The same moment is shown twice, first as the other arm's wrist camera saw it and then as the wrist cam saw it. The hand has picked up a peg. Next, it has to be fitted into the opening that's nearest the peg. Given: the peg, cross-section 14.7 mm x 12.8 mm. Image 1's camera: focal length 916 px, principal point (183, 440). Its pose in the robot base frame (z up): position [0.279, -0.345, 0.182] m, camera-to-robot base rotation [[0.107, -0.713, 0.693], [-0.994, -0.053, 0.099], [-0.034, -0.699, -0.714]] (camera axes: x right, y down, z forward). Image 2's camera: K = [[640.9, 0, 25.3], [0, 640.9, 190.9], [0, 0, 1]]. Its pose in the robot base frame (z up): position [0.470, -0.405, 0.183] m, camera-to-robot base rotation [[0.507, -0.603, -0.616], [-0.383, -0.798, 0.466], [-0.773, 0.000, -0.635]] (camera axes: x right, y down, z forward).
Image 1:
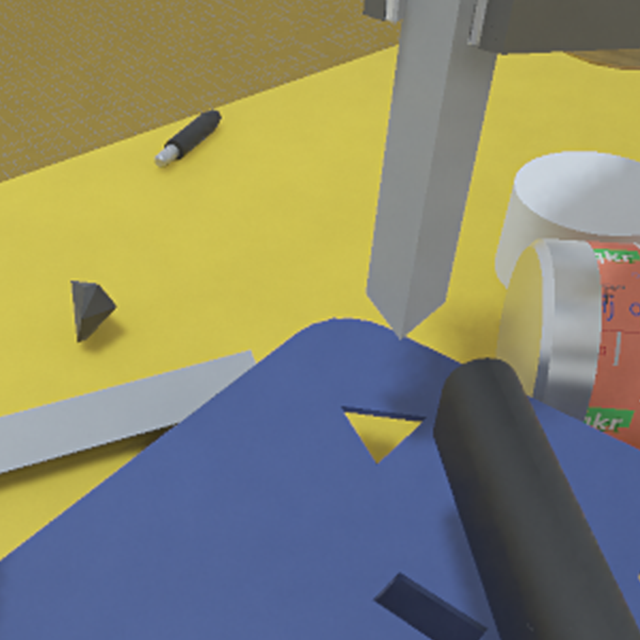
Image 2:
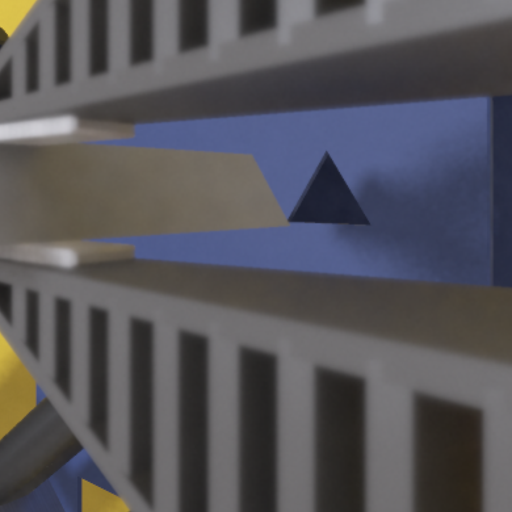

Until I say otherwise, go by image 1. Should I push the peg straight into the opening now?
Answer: Yes. It's lined up and straight, so slide it straight in.
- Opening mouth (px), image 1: (381, 428)
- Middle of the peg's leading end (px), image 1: (403, 311)
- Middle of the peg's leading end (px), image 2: (252, 201)
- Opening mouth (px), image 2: (326, 199)
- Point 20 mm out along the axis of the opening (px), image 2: (277, 199)
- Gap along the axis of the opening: 30 mm
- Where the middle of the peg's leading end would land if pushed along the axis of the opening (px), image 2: (329, 199)
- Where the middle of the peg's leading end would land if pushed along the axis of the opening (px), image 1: (383, 426)
